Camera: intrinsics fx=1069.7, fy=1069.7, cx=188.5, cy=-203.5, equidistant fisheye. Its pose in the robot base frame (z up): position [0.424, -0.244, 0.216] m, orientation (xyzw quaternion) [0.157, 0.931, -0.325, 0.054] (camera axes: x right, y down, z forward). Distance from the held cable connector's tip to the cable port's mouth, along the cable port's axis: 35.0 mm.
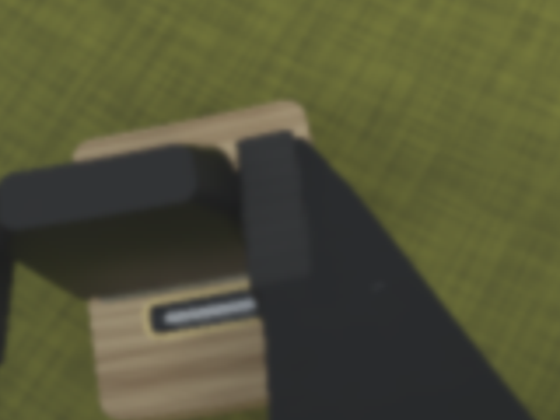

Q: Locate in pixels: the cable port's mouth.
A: [224, 308]
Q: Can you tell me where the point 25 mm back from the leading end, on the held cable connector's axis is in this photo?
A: [146, 237]
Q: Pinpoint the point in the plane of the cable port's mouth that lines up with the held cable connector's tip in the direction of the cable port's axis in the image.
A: [223, 308]
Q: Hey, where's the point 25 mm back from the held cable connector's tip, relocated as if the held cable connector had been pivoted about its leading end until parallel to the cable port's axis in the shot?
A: [145, 237]
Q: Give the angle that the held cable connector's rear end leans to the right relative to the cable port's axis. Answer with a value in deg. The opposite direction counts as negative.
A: 0
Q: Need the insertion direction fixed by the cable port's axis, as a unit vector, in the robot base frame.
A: [0.00, 0.00, -1.00]
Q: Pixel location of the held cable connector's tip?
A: [184, 273]
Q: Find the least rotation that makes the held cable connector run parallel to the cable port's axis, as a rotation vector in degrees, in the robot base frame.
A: [0, 0, 0]
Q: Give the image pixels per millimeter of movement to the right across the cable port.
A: 5.4
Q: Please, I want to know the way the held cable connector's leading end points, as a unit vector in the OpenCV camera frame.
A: [0.20, 0.59, 0.78]
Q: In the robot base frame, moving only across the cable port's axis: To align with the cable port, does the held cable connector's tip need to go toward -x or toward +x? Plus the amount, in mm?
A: -x, 0.1 mm
